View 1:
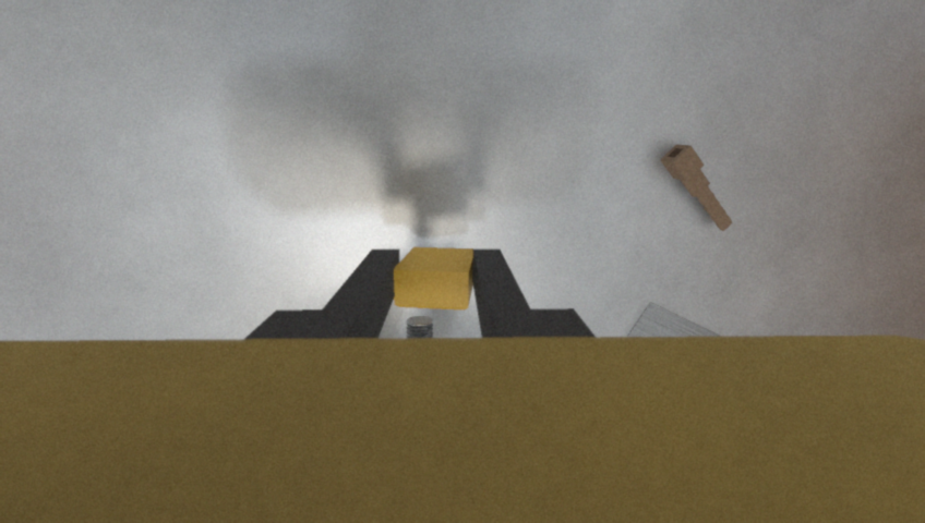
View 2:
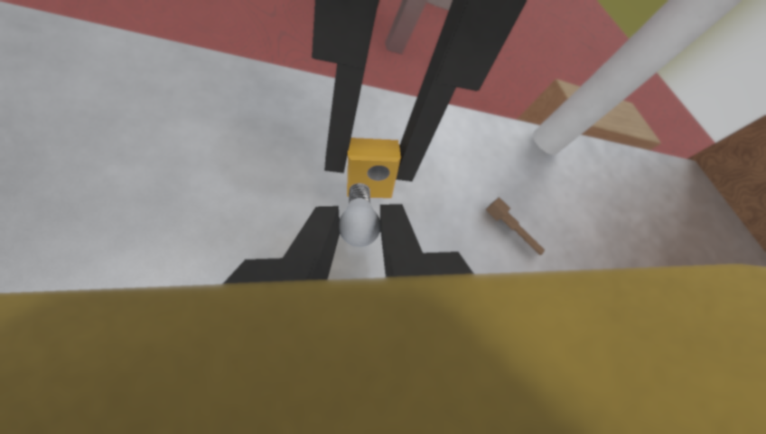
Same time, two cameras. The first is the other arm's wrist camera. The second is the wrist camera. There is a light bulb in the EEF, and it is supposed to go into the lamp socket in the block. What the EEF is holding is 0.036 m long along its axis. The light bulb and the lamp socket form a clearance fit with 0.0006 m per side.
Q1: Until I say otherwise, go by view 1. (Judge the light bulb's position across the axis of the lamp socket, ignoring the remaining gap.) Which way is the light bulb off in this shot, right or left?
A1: It's off to the left.
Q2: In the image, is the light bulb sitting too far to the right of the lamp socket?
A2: No
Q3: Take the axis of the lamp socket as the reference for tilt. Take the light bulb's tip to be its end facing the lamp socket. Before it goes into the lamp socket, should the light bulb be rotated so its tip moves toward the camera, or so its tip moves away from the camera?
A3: It should be rotated so its tip moves toward the camera.
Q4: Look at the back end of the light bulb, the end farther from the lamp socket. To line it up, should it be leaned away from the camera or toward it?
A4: Away
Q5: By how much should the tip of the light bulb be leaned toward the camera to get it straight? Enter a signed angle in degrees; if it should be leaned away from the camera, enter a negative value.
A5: 5.1°
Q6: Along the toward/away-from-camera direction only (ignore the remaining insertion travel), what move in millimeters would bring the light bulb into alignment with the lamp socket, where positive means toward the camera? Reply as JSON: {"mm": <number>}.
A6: {"mm": 4.6}
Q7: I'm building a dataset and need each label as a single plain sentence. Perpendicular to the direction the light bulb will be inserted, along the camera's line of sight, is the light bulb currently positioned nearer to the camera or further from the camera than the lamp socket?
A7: It is positioned further from the camera.
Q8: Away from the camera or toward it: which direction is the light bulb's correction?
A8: Toward the camera.
